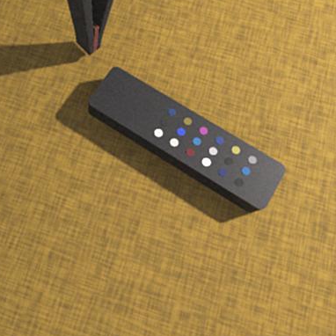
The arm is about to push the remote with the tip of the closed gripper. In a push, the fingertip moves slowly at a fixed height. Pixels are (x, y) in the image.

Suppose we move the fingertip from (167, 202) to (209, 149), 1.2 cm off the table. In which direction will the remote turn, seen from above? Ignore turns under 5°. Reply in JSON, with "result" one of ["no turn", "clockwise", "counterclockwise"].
{"result": "counterclockwise"}
